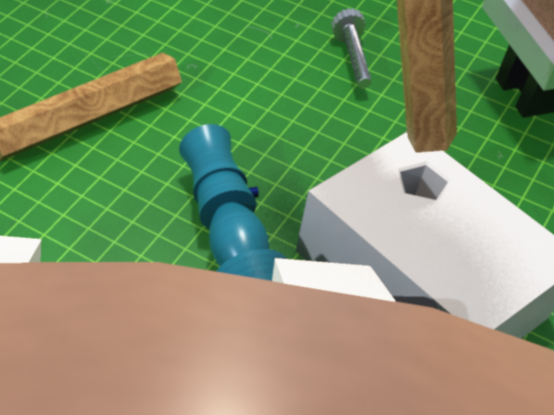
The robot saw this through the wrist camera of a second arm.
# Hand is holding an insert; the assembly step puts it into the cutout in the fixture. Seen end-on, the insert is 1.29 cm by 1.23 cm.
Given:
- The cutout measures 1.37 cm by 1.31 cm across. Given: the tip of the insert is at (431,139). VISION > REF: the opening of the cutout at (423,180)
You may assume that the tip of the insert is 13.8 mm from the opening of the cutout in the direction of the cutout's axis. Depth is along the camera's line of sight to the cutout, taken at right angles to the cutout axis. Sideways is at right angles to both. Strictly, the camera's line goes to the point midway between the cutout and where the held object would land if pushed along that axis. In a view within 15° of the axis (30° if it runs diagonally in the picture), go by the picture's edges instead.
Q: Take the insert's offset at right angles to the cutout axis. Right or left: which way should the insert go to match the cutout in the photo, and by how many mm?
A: Right, 2 mm

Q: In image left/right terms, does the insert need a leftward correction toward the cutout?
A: No

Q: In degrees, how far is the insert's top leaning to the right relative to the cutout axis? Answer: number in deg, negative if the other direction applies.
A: -19

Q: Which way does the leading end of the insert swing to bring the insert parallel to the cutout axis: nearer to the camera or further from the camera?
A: Further

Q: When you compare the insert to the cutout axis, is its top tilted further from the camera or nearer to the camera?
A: Further

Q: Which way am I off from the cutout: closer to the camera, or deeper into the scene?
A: Deeper into the scene.

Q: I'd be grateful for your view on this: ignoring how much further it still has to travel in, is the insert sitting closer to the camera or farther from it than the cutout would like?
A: farther

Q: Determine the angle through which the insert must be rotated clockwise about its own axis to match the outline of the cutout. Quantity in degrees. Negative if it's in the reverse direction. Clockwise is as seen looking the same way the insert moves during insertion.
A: 4

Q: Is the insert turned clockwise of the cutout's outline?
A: No.
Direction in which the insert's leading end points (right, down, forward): [0.25, 0.70, 0.67]
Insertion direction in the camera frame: [-0.01, 0.57, 0.82]
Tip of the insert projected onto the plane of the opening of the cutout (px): (418,176)
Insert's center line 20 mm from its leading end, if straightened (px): (452,80)
